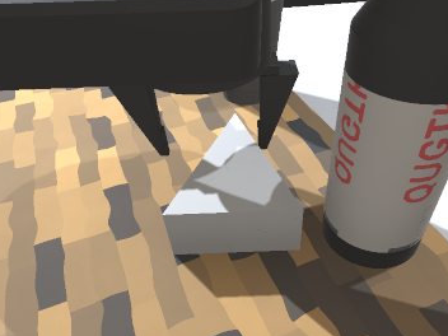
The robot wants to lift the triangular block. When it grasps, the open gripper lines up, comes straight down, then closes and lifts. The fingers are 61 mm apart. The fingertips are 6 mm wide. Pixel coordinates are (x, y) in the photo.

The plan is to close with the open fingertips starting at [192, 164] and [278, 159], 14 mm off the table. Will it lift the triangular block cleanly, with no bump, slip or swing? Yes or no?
Yes
